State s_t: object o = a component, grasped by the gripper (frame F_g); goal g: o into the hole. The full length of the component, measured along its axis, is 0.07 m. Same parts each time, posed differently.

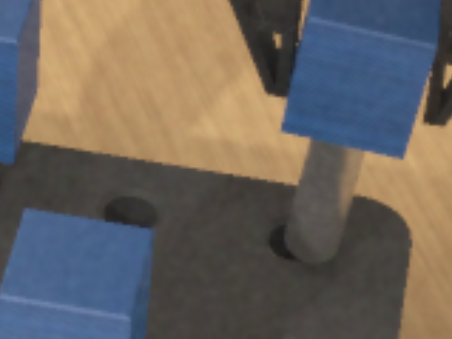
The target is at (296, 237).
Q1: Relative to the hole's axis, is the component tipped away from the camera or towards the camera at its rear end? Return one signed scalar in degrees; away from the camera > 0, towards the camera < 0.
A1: -8
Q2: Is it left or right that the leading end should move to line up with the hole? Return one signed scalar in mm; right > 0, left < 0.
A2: -2.8

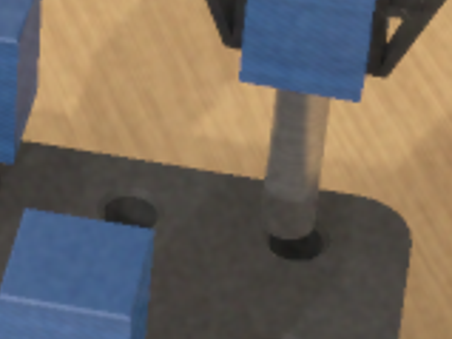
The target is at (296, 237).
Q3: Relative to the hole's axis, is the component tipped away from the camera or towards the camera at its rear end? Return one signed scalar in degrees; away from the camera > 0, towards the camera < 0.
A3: 0
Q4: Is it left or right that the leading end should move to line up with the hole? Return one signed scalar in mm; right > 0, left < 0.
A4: 2.1

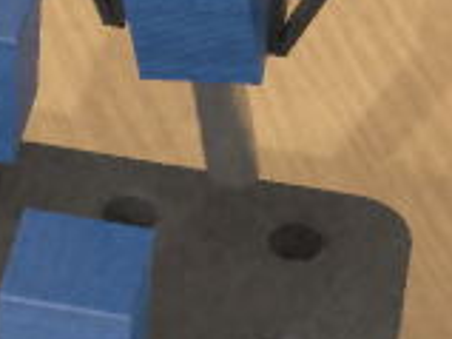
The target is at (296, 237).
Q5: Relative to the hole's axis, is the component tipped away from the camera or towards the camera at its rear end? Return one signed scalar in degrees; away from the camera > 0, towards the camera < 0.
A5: -13
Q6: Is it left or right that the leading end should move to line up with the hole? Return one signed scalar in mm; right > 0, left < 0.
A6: 12.9

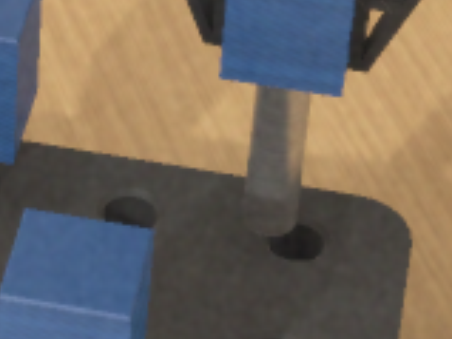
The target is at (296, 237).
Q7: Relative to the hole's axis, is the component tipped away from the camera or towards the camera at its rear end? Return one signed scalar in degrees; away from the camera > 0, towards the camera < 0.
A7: 0
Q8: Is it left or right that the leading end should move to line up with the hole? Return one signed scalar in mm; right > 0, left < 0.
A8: 5.5

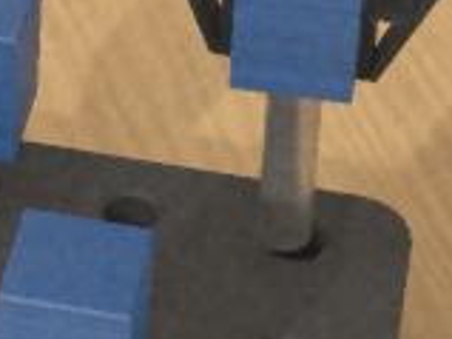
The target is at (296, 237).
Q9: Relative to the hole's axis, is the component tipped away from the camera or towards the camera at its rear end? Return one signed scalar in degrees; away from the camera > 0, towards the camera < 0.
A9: 3
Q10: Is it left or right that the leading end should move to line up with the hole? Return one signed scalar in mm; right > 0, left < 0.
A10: 2.4

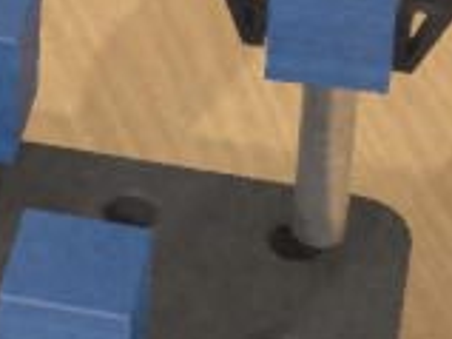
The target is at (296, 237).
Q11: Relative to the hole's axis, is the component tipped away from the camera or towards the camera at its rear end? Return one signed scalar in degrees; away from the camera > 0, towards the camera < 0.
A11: 4
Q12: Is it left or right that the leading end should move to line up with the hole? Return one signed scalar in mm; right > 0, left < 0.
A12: -4.0

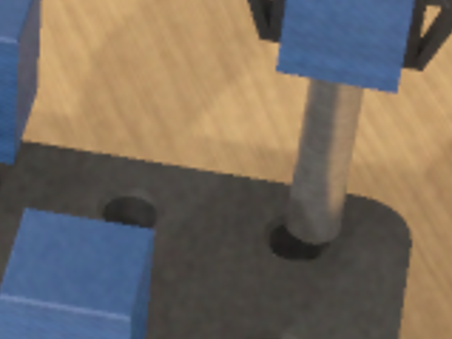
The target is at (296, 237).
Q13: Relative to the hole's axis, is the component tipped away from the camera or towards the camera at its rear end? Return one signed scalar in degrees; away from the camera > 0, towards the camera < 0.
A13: 5
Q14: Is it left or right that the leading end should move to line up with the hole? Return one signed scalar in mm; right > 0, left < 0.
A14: -2.6

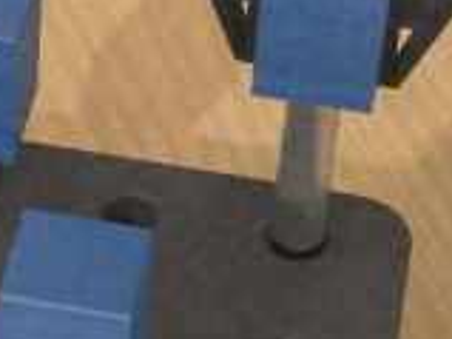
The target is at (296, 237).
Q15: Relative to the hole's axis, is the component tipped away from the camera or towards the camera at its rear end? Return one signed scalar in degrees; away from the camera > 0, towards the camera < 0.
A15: 0
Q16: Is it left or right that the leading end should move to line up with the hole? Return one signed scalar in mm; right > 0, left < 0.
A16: 0.0
